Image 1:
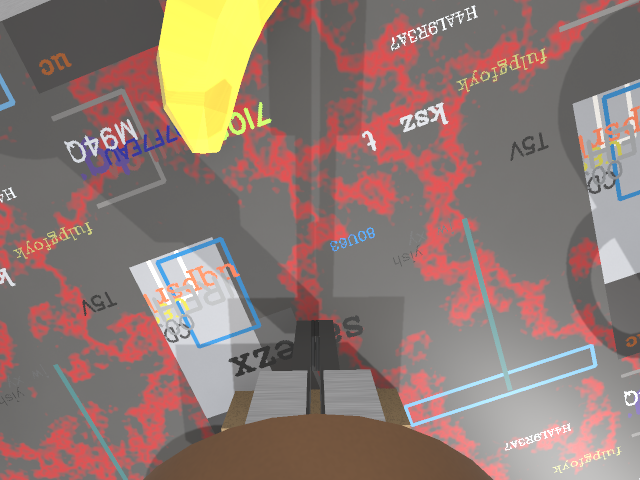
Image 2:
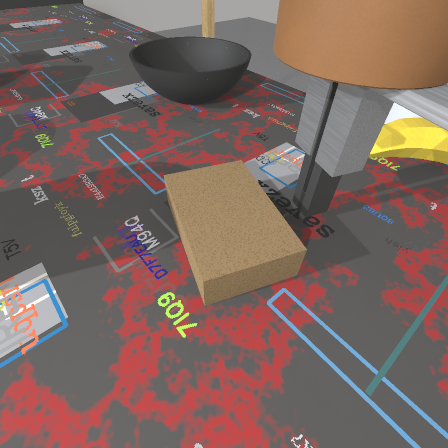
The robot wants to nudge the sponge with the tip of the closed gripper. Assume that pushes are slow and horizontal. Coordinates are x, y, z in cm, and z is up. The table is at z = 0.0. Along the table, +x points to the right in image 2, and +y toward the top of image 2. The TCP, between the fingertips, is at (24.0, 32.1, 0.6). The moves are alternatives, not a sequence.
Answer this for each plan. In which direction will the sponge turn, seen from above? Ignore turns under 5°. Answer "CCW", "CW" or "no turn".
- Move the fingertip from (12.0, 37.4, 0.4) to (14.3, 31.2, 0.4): CCW
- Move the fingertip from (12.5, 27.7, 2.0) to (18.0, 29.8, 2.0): no turn
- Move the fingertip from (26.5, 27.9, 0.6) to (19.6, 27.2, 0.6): CW
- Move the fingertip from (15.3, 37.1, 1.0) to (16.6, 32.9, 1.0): no turn
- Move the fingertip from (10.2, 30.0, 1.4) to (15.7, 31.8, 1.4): CW
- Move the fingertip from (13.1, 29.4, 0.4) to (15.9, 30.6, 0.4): CW
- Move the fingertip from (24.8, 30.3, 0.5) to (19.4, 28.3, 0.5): CW
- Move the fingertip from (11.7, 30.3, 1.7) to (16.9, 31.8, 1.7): CW
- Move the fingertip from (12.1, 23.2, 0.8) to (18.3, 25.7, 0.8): CCW
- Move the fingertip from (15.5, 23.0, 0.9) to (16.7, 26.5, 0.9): CCW
